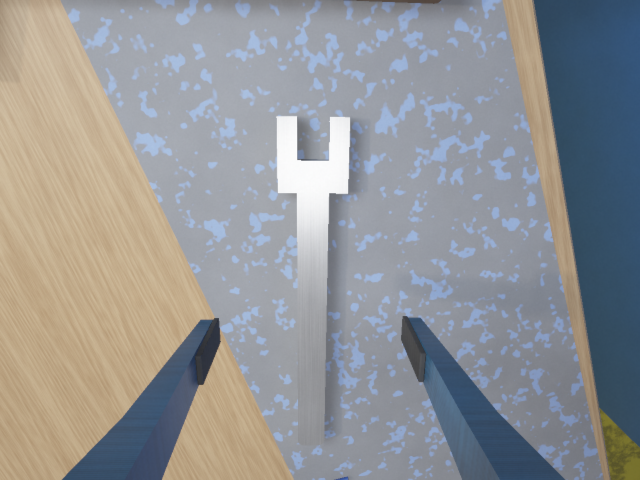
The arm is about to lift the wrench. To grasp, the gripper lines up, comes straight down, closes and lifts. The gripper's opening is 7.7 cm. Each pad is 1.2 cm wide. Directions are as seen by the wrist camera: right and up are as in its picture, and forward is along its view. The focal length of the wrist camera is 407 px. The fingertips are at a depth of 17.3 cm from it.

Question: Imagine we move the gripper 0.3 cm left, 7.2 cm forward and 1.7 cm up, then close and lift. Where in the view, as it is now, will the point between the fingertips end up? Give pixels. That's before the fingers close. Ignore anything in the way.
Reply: [308, 274]

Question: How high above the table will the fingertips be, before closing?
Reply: 0.6 cm

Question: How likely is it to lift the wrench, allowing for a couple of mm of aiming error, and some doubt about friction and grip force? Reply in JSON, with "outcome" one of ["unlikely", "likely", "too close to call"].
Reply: {"outcome": "likely"}
